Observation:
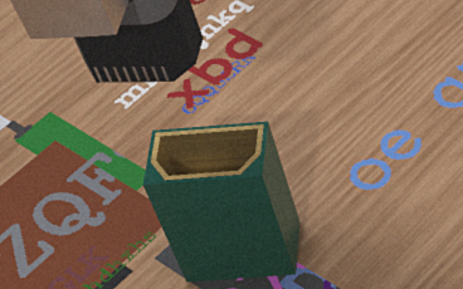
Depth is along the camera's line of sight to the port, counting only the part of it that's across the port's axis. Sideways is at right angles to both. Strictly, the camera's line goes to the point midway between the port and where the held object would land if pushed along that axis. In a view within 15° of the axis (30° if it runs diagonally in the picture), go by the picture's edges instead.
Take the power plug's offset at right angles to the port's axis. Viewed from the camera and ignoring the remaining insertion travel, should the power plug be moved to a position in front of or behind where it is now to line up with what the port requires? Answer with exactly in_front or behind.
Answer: behind
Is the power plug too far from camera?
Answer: No
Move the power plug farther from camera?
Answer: Yes
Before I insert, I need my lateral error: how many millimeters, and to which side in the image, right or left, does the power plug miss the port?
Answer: 4.9 mm, left
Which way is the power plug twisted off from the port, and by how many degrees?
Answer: Clockwise, 6°
